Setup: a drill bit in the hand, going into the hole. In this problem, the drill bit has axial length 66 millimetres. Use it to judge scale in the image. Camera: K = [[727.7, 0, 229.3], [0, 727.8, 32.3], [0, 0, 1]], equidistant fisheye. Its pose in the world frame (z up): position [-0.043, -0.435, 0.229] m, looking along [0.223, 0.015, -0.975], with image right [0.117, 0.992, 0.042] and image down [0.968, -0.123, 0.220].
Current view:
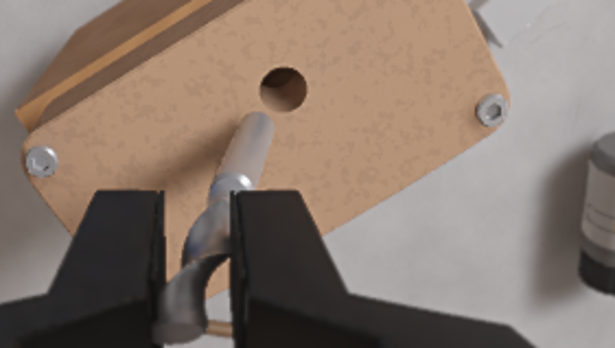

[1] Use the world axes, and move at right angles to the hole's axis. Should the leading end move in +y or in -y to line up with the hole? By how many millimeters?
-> 6 mm +y

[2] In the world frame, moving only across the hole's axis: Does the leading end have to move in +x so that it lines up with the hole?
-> No

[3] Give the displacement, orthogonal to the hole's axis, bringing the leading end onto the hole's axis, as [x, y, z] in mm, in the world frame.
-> [-6.4, 5.7, 0.0]

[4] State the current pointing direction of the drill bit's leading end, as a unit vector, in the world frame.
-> [0.02, 0.21, -0.98]

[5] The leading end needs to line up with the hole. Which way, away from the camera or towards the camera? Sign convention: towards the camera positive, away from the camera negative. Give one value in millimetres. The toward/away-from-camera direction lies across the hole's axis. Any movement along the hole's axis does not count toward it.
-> 5

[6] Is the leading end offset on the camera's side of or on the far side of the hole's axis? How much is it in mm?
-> 5 mm to the far side

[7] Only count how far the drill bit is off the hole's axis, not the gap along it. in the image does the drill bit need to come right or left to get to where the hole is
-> right

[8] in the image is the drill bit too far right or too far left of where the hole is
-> too far left

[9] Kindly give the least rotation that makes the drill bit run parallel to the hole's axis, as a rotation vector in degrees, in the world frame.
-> [-12, 1, 0]

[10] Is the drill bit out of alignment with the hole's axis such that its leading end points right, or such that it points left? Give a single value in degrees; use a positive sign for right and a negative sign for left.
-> 11.6
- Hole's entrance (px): [283, 90]
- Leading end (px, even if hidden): [257, 127]
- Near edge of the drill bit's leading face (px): [253, 114]
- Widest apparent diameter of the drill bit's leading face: 28 px
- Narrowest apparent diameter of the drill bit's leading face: 26 px
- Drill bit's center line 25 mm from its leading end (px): [235, 181]
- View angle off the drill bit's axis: 21.4°
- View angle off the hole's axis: 18.5°
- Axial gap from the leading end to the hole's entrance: 1 mm
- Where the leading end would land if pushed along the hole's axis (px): [256, 126]
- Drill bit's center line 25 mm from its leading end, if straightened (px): [269, 182]
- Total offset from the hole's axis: 9 mm
